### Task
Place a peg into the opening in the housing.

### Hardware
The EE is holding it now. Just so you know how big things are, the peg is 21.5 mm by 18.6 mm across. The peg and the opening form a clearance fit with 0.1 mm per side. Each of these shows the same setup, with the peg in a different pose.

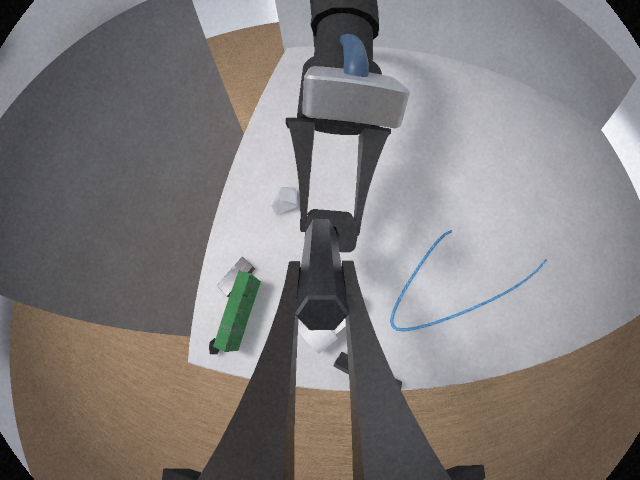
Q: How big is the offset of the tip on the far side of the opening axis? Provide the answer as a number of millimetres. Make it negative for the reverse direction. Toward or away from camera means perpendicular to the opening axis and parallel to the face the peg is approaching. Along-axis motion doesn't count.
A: -16.2

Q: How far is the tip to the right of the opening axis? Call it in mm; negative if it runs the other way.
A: -5.4

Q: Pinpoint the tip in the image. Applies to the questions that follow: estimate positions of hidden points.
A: [320, 230]

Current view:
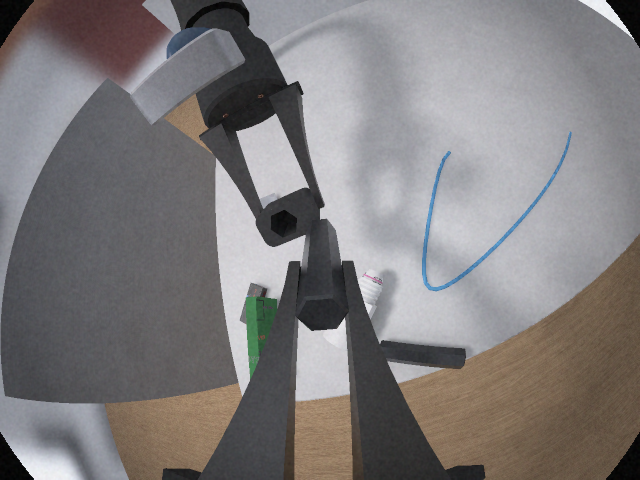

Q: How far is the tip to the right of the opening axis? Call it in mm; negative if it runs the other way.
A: 27.3

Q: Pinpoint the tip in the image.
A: [320, 231]
